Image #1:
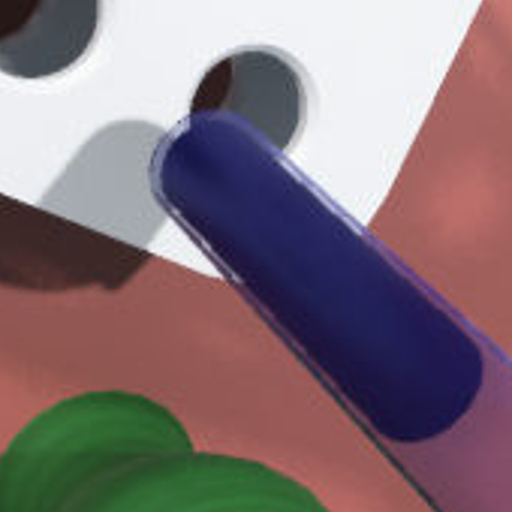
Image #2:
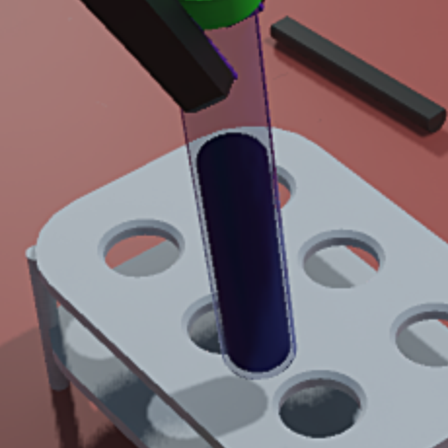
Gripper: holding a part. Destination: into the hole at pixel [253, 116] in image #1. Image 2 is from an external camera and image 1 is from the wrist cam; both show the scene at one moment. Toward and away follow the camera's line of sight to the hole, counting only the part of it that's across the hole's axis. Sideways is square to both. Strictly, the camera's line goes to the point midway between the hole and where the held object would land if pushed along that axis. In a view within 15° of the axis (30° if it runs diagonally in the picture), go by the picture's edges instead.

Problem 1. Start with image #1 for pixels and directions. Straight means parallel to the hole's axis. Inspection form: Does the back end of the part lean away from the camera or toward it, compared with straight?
The back end leans 6° away from the camera.

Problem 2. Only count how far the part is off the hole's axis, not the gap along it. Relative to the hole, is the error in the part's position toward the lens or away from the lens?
Toward the lens

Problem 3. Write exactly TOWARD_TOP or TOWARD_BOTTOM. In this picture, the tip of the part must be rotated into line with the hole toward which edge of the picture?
TOWARD_BOTTOM

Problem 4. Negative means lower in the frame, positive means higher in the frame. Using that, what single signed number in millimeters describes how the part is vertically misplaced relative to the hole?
-8.5 mm

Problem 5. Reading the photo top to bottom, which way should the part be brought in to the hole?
Toward the top

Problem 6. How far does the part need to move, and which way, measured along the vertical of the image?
8.5 mm toward the top
